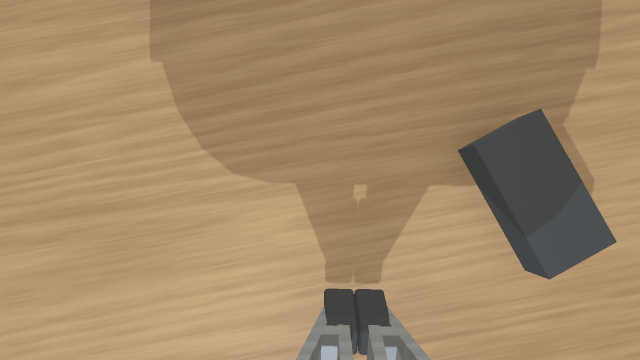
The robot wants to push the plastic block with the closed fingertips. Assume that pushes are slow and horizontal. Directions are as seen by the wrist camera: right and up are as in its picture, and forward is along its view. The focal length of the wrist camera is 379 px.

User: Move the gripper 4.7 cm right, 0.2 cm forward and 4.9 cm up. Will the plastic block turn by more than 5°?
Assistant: Yes.

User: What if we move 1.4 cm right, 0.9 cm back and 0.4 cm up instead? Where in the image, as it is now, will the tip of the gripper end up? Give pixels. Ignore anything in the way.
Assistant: (412, 294)
